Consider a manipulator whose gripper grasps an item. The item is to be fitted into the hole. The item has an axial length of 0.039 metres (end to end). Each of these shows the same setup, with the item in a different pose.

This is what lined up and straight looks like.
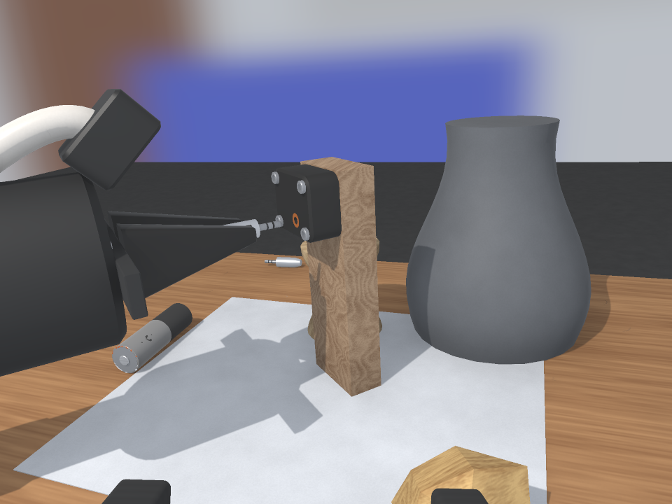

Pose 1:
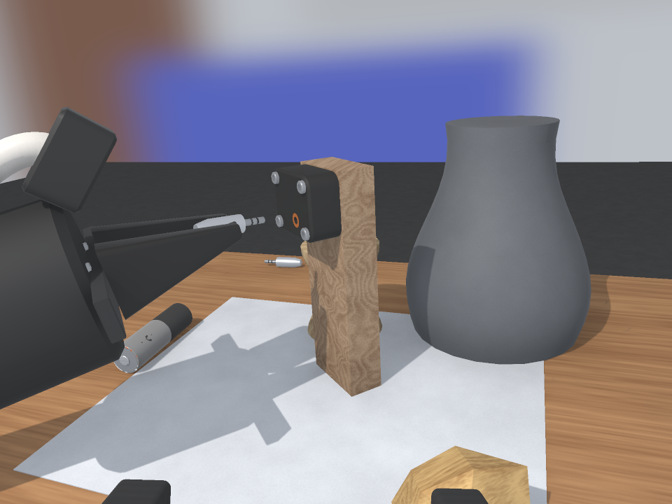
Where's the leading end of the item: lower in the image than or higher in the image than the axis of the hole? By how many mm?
higher, 4 mm

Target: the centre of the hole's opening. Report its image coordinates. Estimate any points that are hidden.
[295, 220]

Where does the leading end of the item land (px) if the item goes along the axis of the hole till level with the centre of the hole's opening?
[293, 213]

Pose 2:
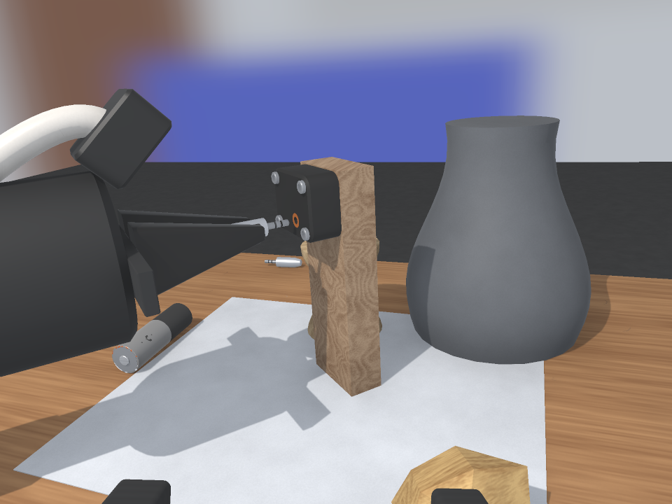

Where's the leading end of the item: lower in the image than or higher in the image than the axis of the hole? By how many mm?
0 mm

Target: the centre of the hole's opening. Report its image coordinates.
[295, 220]

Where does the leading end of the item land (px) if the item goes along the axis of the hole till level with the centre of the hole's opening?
[295, 220]

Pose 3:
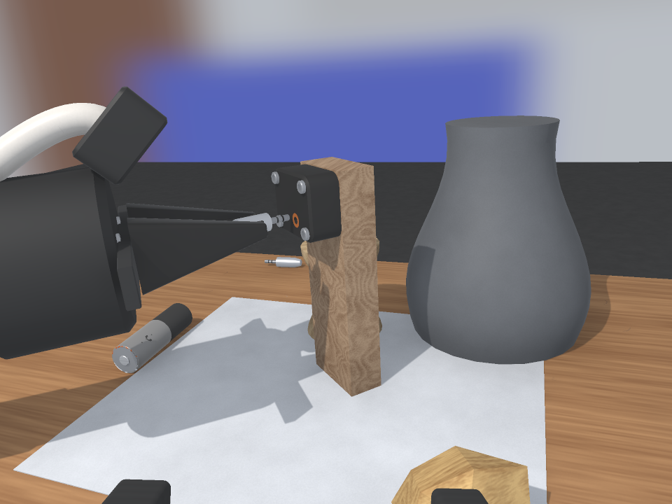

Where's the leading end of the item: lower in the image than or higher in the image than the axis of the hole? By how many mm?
higher, 3 mm

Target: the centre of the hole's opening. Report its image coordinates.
[295, 220]

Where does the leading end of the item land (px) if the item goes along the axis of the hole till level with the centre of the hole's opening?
[292, 216]

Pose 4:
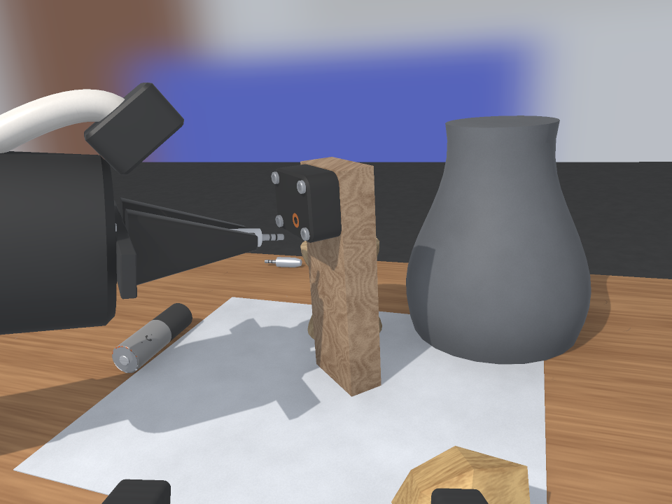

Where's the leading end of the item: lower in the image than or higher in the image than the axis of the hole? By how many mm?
lower, 8 mm

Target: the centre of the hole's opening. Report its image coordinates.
[295, 220]

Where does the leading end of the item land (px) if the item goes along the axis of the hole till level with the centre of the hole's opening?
[294, 234]

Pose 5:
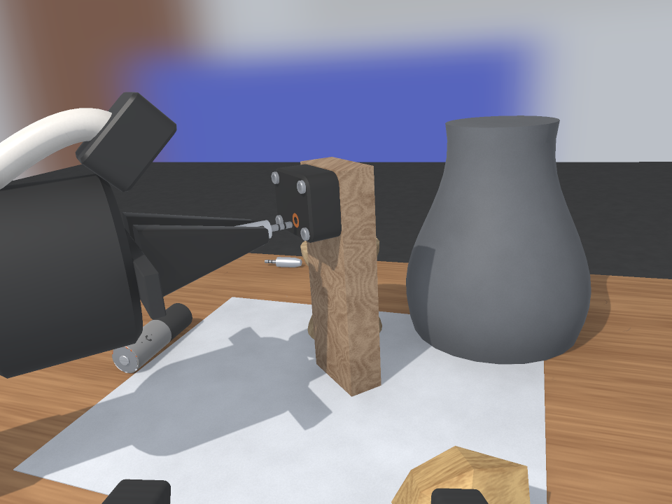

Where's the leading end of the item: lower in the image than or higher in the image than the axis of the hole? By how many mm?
lower, 2 mm

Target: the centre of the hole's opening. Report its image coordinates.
[295, 220]

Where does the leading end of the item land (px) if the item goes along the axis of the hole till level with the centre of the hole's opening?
[295, 223]

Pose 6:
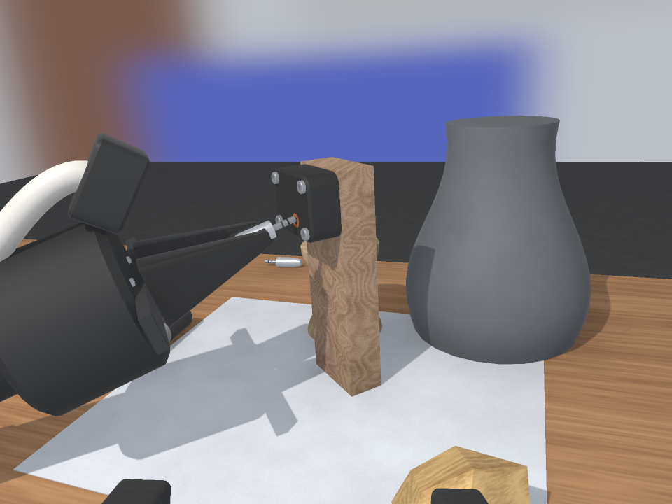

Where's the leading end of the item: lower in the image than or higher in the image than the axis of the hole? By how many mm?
higher, 1 mm

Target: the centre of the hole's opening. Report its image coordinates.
[295, 220]

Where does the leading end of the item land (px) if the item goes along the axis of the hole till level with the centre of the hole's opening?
[296, 218]

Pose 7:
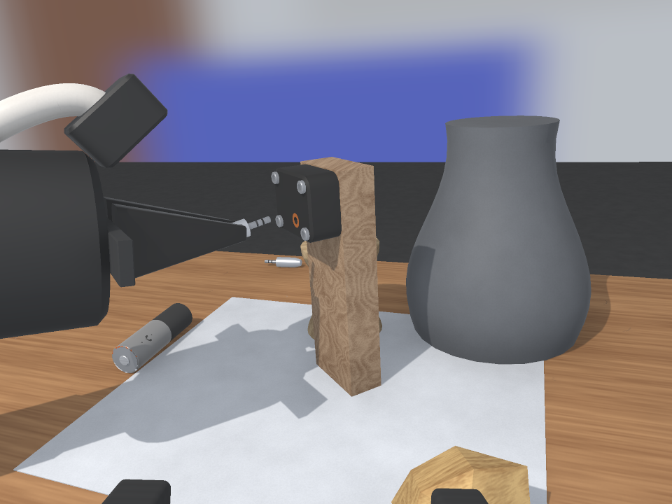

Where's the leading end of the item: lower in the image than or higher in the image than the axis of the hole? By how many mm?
higher, 4 mm

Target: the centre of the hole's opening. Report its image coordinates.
[295, 220]

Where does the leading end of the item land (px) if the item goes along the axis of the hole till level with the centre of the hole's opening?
[289, 214]
